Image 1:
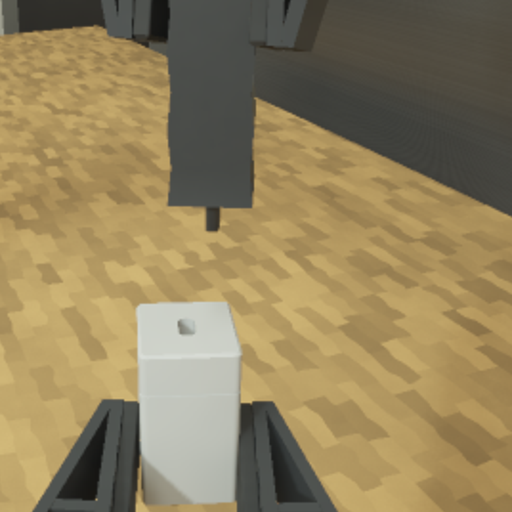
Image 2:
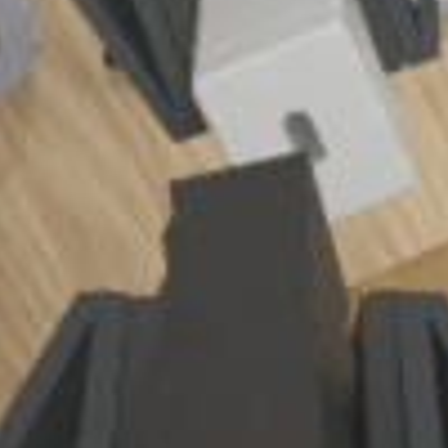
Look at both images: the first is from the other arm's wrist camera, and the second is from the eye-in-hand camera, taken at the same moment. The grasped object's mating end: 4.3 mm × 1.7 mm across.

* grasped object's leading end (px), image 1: (212, 226)
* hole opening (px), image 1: (186, 326)
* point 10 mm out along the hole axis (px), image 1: (187, 257)
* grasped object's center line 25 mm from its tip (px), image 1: (214, 26)
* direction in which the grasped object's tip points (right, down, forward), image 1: [0.00, 0.97, 0.26]
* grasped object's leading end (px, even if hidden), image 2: (260, 216)
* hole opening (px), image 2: (304, 138)
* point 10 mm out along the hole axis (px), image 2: (306, 190)
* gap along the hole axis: 15 mm
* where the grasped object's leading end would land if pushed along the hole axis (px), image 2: (260, 138)
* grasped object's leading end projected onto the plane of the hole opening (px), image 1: (211, 330)
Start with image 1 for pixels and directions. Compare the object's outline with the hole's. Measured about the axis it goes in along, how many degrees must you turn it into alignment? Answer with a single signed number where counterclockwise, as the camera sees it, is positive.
+9 degrees
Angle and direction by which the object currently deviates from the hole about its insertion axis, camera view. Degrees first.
9° clockwise
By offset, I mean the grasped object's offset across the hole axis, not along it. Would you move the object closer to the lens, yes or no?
No
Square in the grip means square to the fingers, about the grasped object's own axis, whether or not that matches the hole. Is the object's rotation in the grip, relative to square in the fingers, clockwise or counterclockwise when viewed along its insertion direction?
Counterclockwise
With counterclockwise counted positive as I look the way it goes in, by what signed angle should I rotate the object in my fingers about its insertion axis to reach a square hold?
-14°
